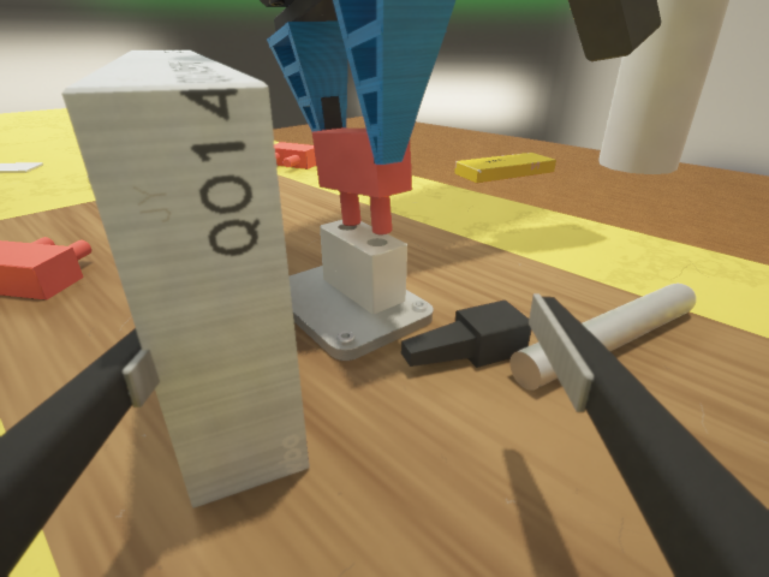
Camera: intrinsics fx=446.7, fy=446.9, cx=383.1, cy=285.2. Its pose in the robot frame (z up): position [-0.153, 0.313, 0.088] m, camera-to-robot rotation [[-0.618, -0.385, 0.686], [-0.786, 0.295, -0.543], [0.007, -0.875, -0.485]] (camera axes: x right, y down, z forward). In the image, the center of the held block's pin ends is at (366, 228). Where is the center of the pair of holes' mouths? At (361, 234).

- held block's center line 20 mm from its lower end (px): (361, 174)
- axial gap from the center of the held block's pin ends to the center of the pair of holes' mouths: 1.8 mm
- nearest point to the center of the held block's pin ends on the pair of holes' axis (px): (361, 229)
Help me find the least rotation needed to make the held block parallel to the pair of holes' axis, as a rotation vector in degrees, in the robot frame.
[0, -8, 0]
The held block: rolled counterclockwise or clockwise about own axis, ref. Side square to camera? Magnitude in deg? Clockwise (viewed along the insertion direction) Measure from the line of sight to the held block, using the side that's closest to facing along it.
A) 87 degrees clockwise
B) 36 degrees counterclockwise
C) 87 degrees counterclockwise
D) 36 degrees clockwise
B
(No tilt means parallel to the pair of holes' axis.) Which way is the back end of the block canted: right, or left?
It's canted left.
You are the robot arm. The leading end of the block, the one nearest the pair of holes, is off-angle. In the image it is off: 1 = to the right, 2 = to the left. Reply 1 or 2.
1
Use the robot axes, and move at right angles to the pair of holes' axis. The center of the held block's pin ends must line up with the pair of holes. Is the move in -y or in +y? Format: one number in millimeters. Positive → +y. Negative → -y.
2.5
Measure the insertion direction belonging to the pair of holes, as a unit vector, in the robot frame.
[0.00, 0.00, -1.00]
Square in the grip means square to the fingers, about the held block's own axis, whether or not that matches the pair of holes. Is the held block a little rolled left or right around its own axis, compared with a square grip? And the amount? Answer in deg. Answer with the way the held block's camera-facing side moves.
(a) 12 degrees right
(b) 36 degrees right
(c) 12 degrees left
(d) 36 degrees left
a
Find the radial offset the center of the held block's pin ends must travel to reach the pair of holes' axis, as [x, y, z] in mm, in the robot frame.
[-0.3, 2.5, 0.0]
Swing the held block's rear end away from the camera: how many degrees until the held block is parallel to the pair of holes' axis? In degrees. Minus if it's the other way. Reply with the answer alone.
-6
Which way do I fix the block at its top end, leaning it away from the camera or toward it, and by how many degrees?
Toward the camera, 6°
